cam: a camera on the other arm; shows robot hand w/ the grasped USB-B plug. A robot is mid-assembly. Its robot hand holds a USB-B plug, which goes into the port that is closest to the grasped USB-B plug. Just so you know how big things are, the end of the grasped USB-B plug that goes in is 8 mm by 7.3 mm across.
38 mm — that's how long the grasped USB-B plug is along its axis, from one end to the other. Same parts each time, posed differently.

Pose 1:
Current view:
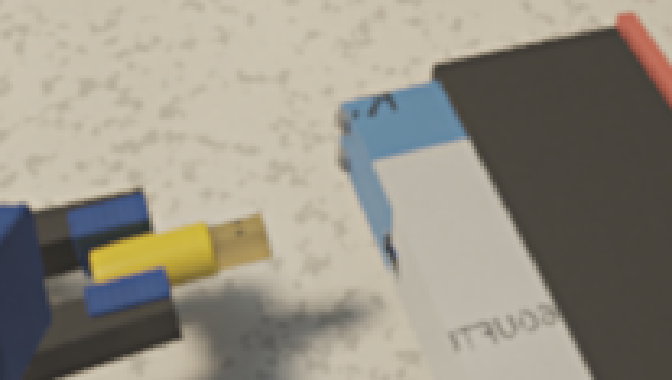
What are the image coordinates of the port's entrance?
(391, 252)
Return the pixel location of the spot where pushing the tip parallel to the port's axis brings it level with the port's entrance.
(373, 205)

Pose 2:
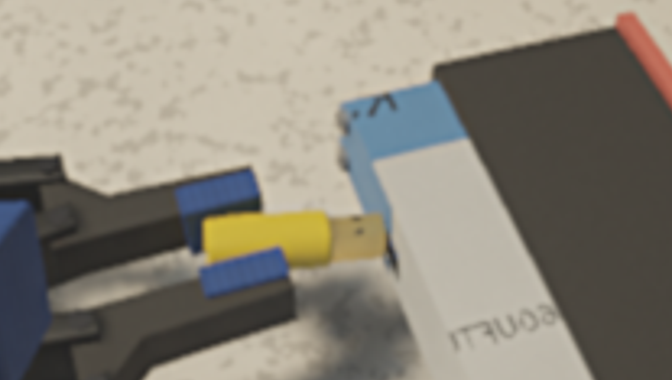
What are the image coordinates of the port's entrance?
(391, 252)
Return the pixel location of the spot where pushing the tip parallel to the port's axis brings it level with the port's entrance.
(386, 232)

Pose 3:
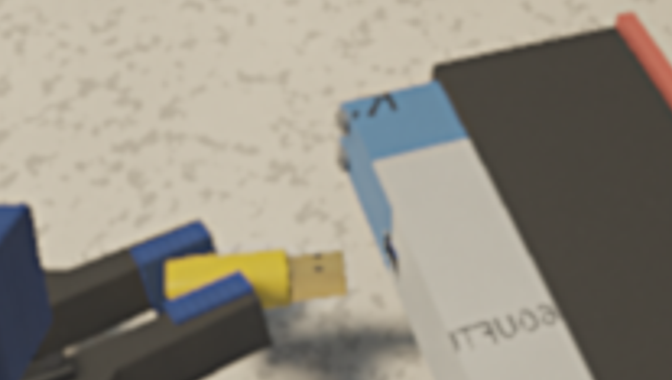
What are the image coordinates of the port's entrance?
(391, 252)
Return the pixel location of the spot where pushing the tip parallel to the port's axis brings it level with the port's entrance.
(391, 258)

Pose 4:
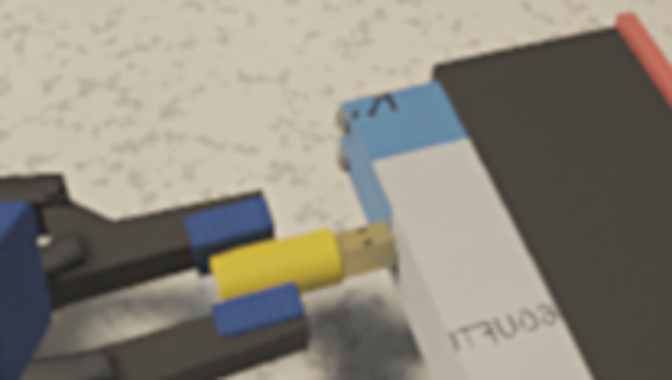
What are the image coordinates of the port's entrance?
(391, 252)
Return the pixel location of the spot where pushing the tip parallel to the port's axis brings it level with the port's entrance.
(392, 240)

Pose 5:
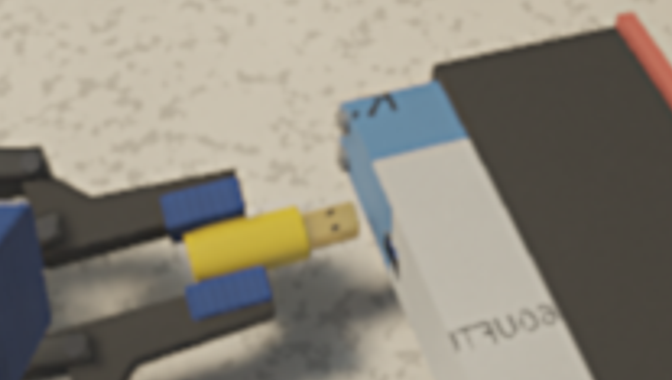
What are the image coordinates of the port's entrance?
(391, 252)
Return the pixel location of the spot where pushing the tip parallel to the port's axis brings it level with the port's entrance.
(372, 213)

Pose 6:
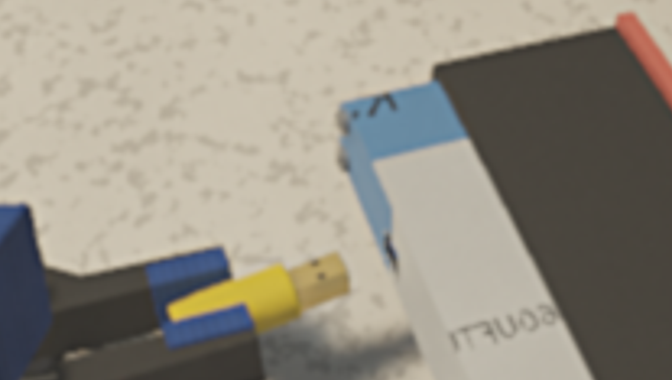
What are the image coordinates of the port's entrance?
(391, 252)
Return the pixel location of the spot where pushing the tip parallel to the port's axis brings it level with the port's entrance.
(391, 256)

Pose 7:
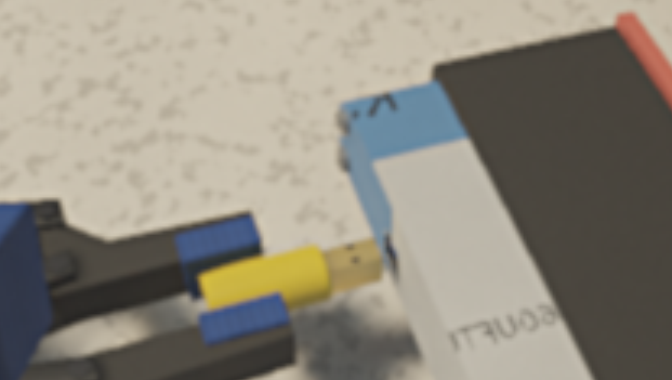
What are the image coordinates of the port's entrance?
(391, 252)
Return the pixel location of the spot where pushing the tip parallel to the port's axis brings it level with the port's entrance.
(391, 252)

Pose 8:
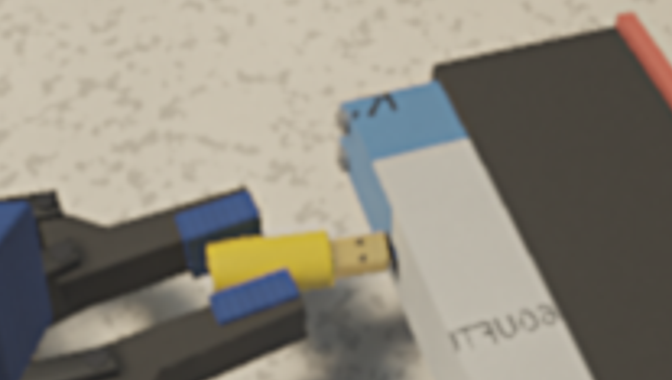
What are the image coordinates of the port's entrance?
(391, 252)
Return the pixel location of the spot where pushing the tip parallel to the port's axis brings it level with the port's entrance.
(389, 249)
